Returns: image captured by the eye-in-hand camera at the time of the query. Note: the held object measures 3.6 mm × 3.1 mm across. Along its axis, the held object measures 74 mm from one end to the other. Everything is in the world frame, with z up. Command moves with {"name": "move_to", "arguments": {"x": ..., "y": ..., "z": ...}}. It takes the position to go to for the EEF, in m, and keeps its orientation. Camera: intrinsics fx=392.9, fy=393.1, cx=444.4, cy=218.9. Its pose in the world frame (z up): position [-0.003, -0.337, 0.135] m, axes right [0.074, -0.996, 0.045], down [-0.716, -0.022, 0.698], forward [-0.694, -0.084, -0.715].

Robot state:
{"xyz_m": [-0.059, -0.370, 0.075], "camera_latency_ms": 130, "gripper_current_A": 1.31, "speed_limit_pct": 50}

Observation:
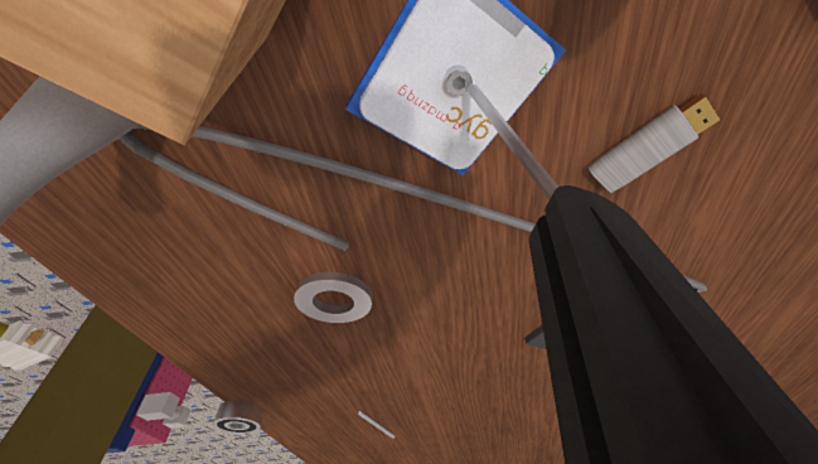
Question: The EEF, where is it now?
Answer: [-0.059, -0.370, 0.075]
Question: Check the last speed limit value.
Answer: 50%
